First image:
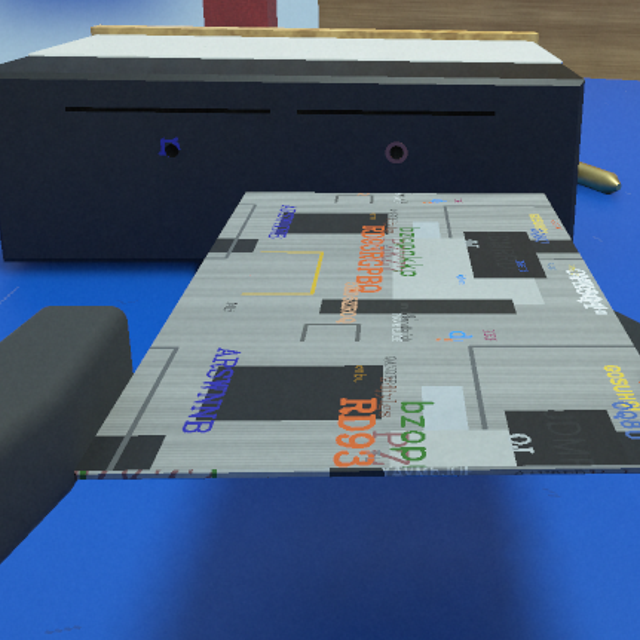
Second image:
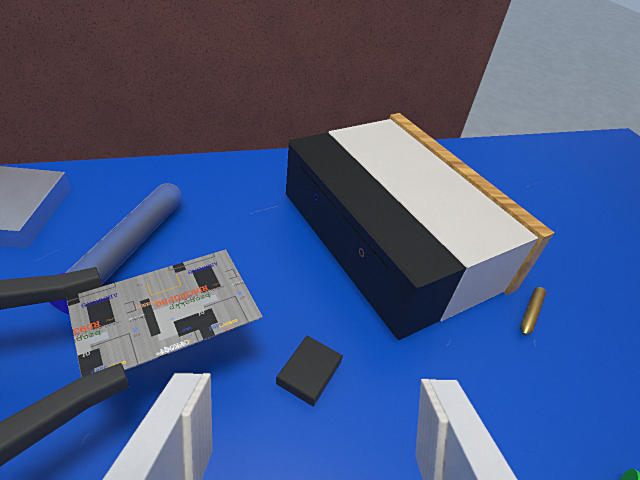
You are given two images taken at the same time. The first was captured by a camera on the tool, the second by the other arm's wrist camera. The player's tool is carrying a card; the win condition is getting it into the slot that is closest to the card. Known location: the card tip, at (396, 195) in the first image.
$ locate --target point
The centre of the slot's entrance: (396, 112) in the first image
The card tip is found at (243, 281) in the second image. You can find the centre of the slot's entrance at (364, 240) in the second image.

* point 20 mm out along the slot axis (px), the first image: (396, 127)
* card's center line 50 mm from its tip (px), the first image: (396, 305)
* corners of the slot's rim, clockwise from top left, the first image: (300, 109), (491, 111), (491, 116), (300, 114)
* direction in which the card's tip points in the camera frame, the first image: [-0.05, -0.33, 0.94]
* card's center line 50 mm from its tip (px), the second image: (151, 312)
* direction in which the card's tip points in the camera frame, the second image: [0.87, -0.28, 0.41]
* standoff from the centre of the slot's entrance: 82.8 mm
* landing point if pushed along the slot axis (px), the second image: (364, 240)
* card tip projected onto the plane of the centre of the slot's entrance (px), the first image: (396, 112)
